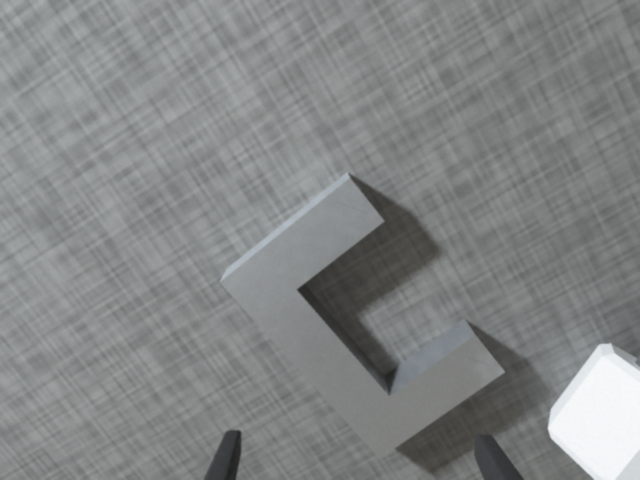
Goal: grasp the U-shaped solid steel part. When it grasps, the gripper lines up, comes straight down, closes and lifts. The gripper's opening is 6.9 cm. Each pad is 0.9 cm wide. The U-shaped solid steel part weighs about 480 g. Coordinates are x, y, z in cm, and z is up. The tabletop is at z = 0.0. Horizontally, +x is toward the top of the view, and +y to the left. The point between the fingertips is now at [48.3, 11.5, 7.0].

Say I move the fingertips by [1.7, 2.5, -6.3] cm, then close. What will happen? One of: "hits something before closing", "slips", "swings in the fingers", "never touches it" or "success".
slips

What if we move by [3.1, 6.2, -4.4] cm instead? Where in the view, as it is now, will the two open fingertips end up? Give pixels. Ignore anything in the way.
[82, 292] and [275, 296]

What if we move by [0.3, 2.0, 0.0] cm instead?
[173, 432] and [408, 436]
